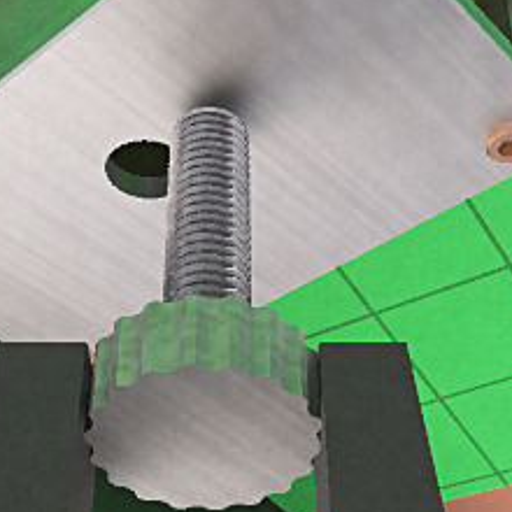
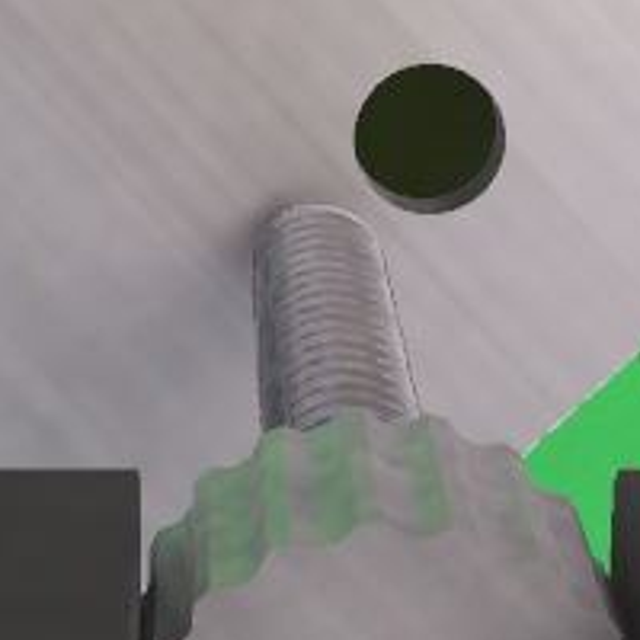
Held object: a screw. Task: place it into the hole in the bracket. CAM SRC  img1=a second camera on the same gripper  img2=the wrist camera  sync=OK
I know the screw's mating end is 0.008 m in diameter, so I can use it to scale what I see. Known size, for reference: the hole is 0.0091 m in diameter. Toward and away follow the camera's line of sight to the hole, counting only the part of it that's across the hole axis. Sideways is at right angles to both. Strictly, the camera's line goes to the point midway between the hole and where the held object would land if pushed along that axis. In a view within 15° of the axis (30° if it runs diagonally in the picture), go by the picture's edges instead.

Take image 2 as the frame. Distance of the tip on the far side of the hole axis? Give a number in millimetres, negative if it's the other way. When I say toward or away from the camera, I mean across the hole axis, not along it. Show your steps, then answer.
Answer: Image 2: tip at (317, 263), hole at (429, 139)
Image 1: tip at (210, 137), hole at (147, 170)
Let g be the gap along the axis, d the offset away from image 2's camera, and s the offset to the right in image 2
s ≈ -8.7 mm
In image 2 it looks 3.2 mm out along the axis: 0.3 g + 0.95 d + 0.14 s = 3.2
In image 1 it looks -3.8 mm out along the axis: 0.74 g - 0.61 d + 0.3 s = -3.8
Solving: g = 1.8 mm, d = 4.1 mm
So: 4.1
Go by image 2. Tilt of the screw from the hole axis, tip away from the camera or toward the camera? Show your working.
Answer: Tip at (317, 263)
30 mm back along its center line: (368, 608)
If it were straight, that would be at (376, 516)
The difference has a component of 86.2 px away from the camera
At about 24.12 px/mm, that's 86.2 / 24.12 = 3.6 mm
Its back end leans asin(3.6 / 30) = 7° that way, so its tip points toward the camera
So: Toward
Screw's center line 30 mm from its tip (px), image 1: (205, 362)
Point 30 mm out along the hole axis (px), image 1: (132, 412)
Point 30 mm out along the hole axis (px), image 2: (535, 334)
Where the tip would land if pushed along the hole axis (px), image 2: (315, 253)
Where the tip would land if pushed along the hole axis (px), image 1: (210, 124)
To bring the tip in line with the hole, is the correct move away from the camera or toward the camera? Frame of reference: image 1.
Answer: Away
